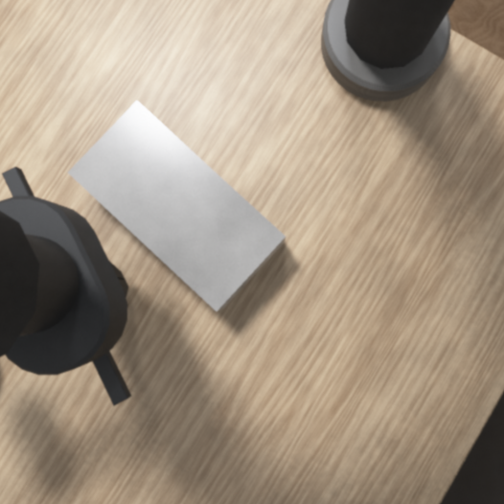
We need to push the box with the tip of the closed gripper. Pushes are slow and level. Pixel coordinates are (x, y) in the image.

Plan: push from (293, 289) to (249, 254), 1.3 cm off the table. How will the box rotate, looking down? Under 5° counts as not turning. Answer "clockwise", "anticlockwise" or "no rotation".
no rotation
